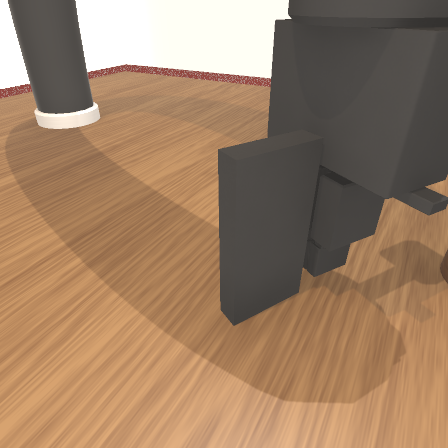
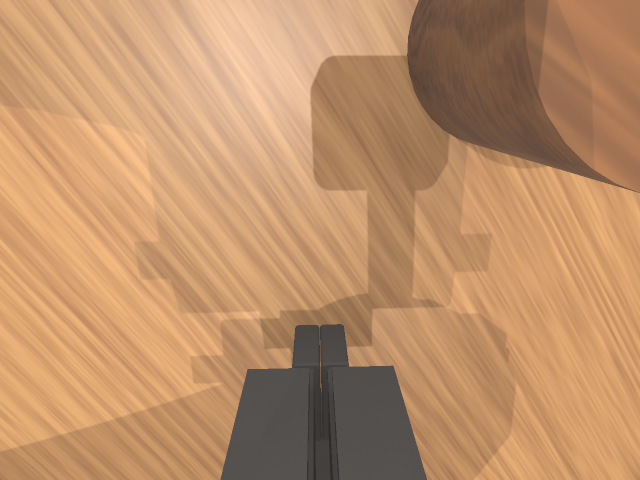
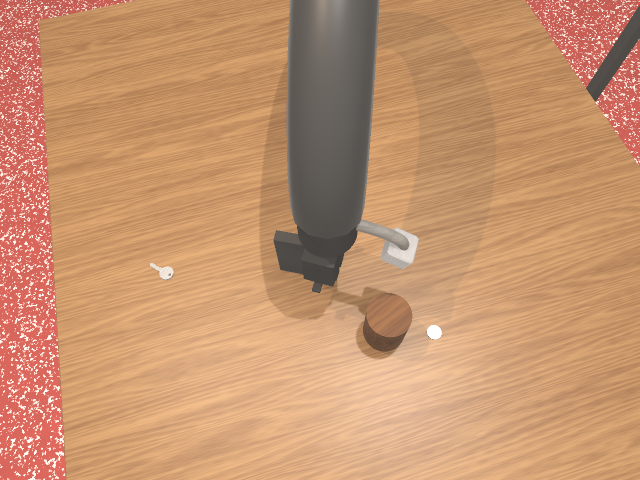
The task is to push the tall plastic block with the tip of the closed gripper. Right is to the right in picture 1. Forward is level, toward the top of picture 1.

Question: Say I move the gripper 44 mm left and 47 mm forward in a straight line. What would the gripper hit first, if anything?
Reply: The tall plastic block
